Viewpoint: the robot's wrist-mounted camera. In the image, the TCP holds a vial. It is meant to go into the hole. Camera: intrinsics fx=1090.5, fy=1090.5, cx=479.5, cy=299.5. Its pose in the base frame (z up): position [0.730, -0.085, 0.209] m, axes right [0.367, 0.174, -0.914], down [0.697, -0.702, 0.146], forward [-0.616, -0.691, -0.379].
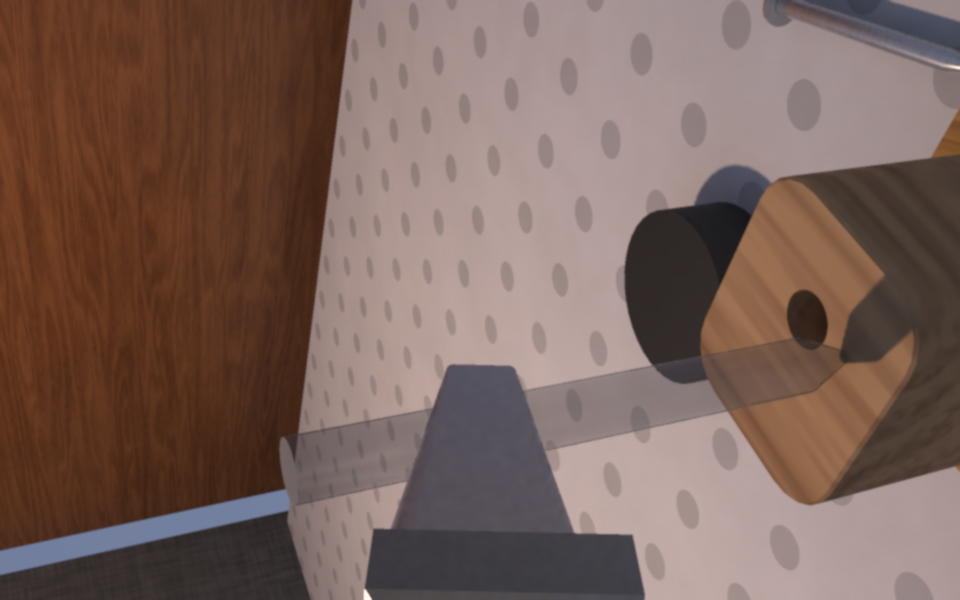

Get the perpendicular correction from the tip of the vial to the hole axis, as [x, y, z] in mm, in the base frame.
[-10.5, -1.5, 0.0]

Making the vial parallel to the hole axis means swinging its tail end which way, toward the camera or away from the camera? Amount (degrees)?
0°

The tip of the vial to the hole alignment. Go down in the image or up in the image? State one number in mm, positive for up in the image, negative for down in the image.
7.6

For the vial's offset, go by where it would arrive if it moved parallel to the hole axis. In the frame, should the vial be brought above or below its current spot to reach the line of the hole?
Above

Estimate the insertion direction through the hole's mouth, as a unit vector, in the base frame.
[0.00, 0.00, -1.00]

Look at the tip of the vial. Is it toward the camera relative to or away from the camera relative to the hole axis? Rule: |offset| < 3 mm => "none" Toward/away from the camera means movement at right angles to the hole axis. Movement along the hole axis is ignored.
Toward

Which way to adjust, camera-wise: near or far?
Far.

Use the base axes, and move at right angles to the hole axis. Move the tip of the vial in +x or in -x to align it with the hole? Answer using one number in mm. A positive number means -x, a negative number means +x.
10.5
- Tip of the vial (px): (843, 357)
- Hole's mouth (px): (806, 319)
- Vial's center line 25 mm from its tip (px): (722, 381)
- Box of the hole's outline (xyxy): [786, 289, 827, 349]
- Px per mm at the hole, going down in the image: 5.6
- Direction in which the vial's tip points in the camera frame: [0.91, -0.14, 0.38]

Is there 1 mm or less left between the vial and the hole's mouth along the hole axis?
Yes
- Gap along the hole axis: 0.2 mm
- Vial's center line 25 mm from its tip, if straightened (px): (722, 382)
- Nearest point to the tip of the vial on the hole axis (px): (806, 319)
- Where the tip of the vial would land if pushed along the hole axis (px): (844, 356)
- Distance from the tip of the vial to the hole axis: 10.6 mm
